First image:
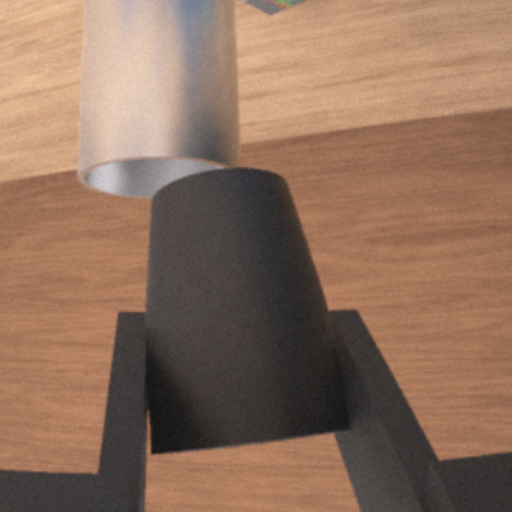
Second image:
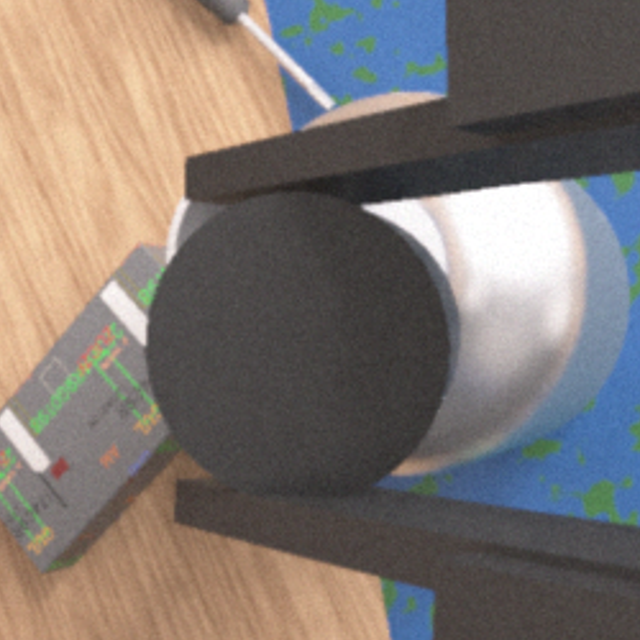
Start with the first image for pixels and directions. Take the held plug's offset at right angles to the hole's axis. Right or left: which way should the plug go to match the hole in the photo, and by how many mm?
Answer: Left, 11.4 mm
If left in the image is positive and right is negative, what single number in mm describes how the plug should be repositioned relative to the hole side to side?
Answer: +11.4 mm
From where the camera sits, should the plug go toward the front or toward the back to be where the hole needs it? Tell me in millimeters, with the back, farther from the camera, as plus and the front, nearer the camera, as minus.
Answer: +18.9 mm
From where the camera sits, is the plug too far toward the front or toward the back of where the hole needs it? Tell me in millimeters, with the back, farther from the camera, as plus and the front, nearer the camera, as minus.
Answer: -18.9 mm
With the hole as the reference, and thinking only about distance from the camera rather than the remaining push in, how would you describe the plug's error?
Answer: Closer to the camera than the target
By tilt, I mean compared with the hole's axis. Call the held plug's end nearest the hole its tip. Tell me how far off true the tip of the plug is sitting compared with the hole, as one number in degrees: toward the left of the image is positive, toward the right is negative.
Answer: 6°
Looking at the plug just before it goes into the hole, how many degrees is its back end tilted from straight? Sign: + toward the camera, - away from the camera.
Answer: +9°
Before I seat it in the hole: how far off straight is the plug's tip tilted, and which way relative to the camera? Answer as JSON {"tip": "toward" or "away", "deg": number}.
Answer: {"tip": "away", "deg": 9}
